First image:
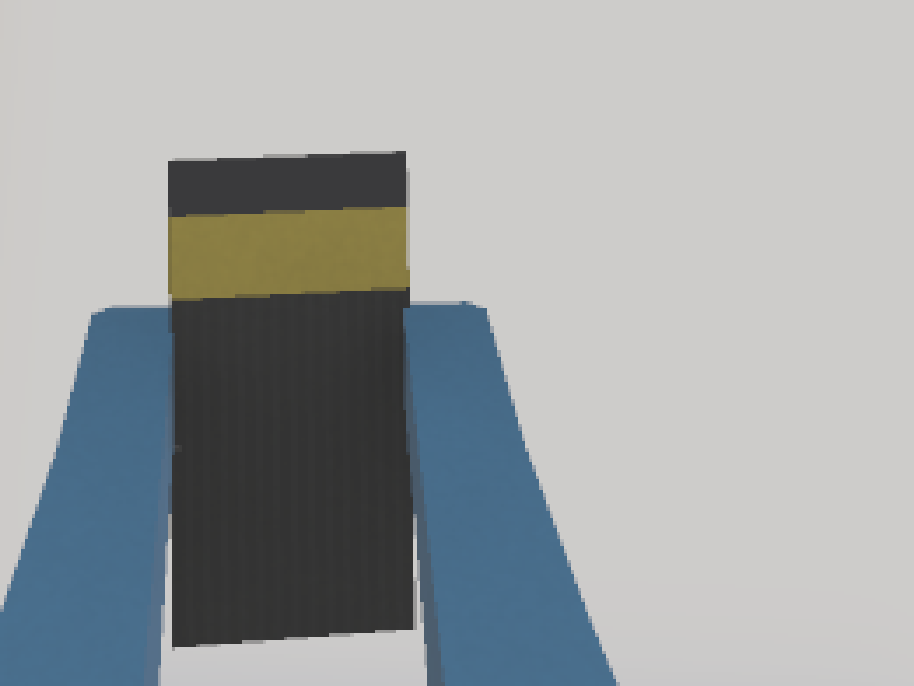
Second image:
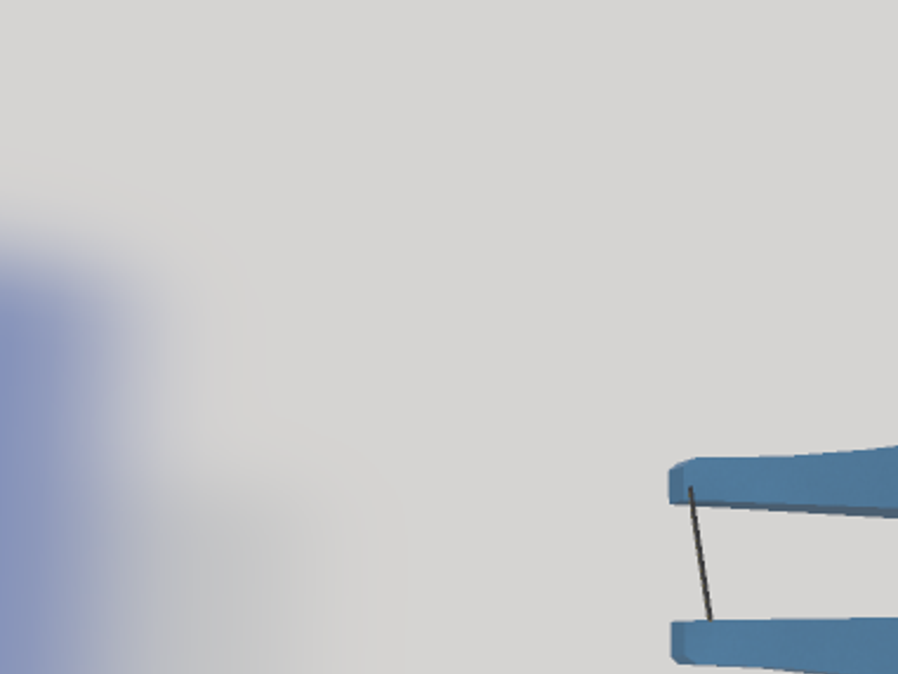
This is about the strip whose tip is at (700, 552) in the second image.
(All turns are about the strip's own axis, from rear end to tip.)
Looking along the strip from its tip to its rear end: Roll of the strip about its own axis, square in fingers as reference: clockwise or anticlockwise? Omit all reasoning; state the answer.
anticlockwise
